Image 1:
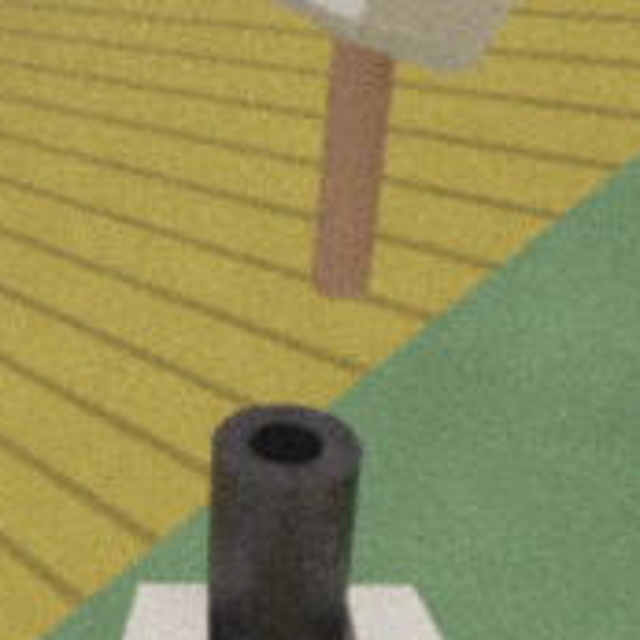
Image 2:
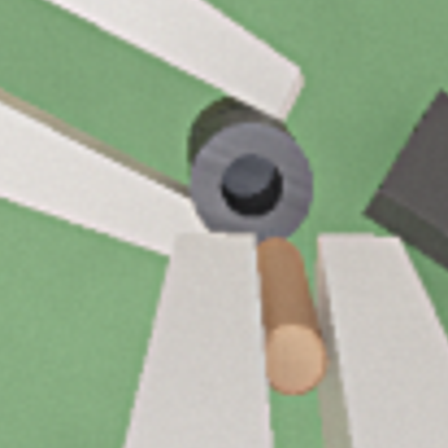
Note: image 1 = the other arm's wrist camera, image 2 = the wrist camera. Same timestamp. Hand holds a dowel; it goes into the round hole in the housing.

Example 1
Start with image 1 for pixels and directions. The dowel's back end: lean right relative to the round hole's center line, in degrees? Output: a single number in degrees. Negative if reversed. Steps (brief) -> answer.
Tip at [339, 287]
10 mm back along its center line: [352, 163]
If it were straight, that would be at [349, 161]
The difference has a component of 2.6 px right
At about 14.28 px/mm, that's 2.6 / 14.28 = 0.2 mm
Its back end leans asin(0.2 / 10) = 1° that way, so its tip points left
So: 1
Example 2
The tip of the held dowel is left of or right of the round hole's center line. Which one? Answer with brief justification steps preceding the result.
Tip at [339, 287], round hole at [286, 444]
Gap along the axis ≈ 11.6 mm
Pushed straight in, it lands at [328, 418]
Its miss has a component of 40.0 px right
Scale that way ≈ 13.02 px/mm
Offset = 40.0 / 13.02 = 3.1 mm
So: right
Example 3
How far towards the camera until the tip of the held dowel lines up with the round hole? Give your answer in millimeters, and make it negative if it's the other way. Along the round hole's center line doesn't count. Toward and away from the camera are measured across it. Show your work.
Tip at [339, 287], round hole at [286, 444]
Gap along the axis ≈ 11.6 mm
Pushed straight in, it lands at [328, 418]
Its miss has a component of 28.7 px away from the camera
Scale that way ≈ 7.2 px/mm
Offset = 28.7 / 7.2 = 4.0 mm
So: 4.0
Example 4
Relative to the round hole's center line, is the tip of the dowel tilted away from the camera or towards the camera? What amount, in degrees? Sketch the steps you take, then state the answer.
If it were straight, the dowel would be seen about 63° from end-on
It's seen about 61° from end-on
Its back end leans 63 - 61 = 2° towards the camera, so its tip points away from the camera
So: 2° away
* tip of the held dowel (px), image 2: [276, 263]
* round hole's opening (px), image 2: [251, 186]
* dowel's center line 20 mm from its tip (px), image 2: [285, 317]
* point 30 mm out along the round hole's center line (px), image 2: [272, 246]
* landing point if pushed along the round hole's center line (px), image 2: [268, 239]
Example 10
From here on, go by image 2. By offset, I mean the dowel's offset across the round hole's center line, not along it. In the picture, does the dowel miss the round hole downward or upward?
It misses downward in the picture.
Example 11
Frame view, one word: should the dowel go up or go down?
up
